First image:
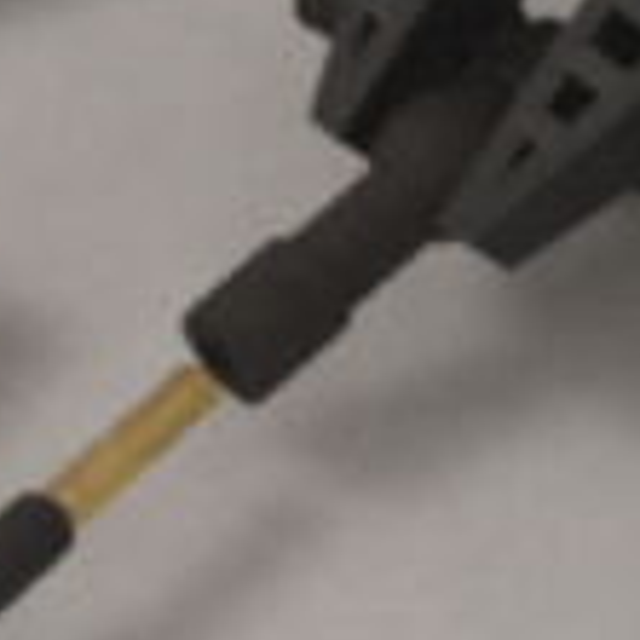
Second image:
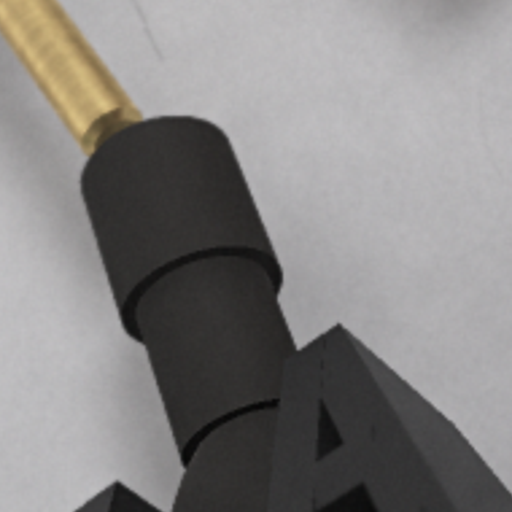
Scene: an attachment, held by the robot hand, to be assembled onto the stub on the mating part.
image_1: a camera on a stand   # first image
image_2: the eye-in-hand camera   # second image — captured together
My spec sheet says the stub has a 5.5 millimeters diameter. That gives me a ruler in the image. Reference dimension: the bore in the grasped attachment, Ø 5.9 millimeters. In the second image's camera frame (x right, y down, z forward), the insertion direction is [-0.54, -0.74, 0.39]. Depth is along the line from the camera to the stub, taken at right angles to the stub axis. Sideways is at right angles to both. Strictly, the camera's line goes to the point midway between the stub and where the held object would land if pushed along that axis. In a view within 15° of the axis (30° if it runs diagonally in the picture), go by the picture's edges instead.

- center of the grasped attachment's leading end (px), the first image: [219, 360]
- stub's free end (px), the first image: [202, 381]
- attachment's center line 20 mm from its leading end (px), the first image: [362, 238]
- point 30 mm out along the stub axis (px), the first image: [385, 216]
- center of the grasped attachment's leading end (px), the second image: [156, 168]
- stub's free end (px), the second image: [116, 139]
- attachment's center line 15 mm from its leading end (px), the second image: [212, 326]
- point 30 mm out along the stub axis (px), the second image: [335, 444]
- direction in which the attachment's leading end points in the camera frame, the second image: [-0.31, -0.80, 0.52]
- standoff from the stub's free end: 3.9 mm
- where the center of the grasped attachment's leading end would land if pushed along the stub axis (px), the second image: [130, 133]
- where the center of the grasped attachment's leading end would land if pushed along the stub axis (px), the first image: [195, 383]

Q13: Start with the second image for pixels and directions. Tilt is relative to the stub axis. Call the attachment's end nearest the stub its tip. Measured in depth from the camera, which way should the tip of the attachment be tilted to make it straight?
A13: Toward the camera

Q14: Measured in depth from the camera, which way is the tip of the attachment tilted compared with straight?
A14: Away from the camera

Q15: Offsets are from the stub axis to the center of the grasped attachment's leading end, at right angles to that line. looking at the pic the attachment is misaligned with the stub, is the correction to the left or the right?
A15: to the left

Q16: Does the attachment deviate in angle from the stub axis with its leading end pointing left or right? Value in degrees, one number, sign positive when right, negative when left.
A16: +13
